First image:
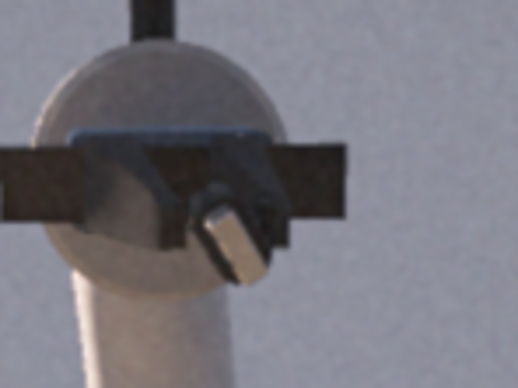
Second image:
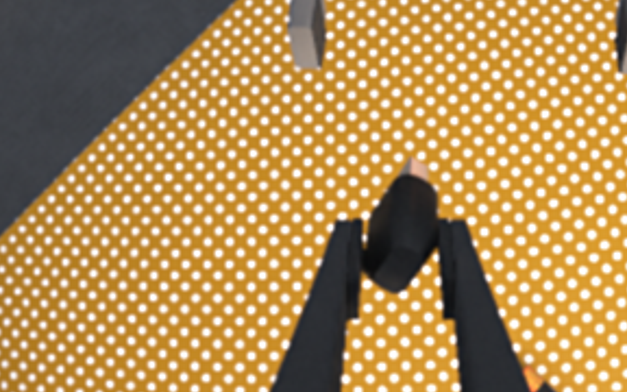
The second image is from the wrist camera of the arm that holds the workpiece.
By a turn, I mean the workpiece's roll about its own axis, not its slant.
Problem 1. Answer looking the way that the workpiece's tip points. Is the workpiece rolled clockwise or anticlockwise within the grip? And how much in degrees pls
31 deg clockwise

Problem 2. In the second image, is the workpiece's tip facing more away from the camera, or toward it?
away
